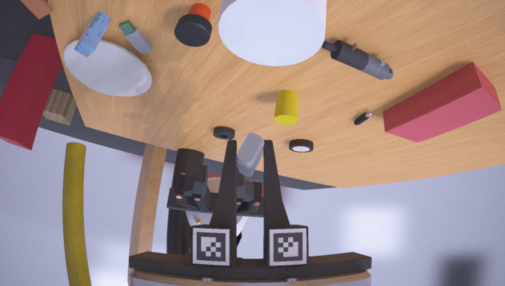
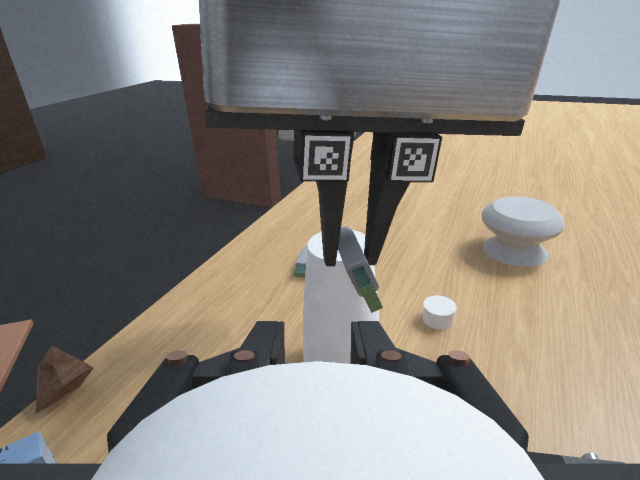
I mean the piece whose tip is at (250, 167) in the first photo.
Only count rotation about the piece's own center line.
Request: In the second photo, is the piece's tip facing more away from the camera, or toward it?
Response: toward

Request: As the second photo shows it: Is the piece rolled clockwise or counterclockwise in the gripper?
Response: counterclockwise
